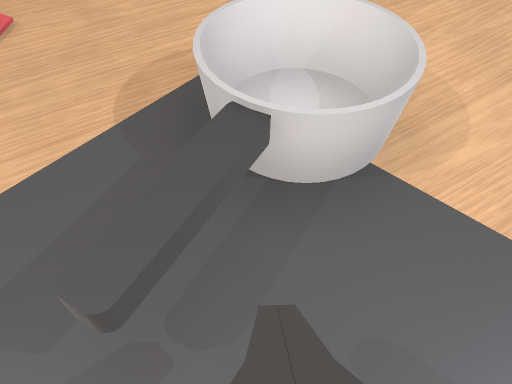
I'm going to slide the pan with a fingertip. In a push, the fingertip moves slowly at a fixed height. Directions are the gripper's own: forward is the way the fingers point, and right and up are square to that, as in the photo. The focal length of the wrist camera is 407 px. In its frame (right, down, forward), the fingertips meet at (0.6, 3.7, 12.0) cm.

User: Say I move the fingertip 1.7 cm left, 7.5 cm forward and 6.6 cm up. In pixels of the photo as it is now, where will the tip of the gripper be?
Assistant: (225, 105)

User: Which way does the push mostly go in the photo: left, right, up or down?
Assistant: up

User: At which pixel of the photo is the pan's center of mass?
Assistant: (295, 99)

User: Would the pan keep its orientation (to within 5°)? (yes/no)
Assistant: no
